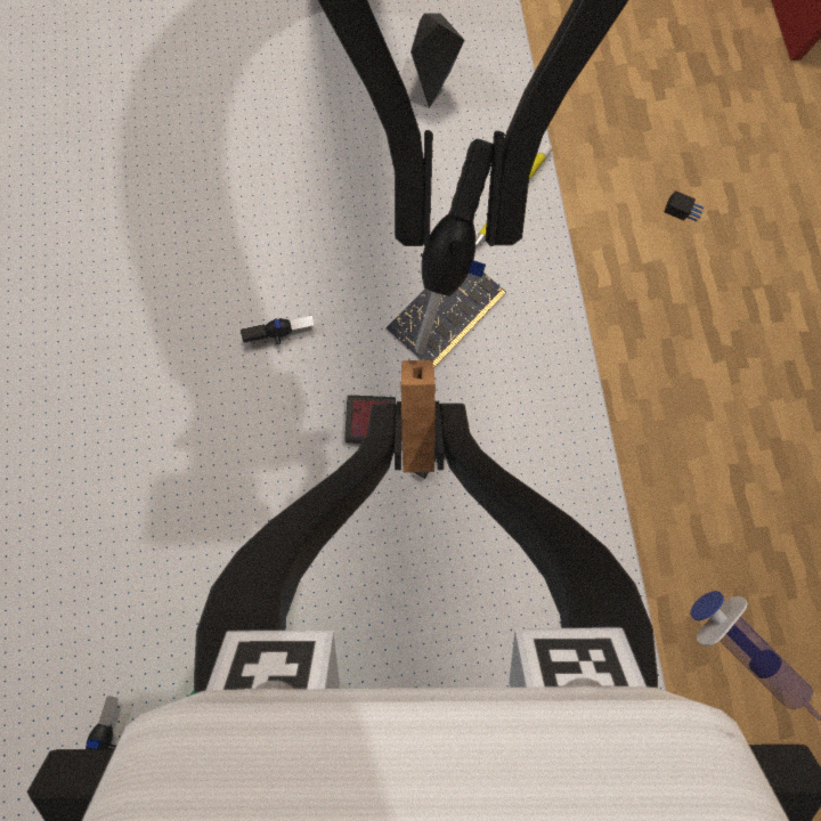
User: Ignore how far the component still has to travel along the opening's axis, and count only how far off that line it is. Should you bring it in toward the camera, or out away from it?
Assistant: In toward the camera

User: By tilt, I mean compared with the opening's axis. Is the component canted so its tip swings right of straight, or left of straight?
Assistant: Left

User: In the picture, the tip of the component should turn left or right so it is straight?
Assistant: right

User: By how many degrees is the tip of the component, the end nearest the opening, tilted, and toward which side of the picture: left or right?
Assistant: 18° to the left

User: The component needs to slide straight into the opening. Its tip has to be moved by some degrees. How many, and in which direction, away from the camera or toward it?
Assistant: 11 degrees, away from the camera.

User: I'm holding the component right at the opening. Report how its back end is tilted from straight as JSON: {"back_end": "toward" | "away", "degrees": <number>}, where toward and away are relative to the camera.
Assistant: {"back_end": "away", "degrees": 11}
